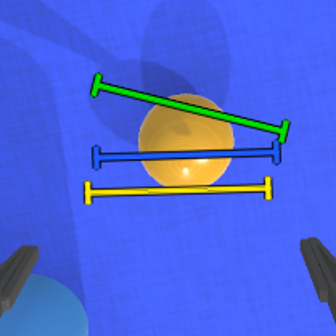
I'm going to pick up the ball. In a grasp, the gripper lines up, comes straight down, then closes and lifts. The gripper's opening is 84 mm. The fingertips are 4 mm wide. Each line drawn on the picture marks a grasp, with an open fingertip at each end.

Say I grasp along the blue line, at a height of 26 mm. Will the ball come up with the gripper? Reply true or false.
true
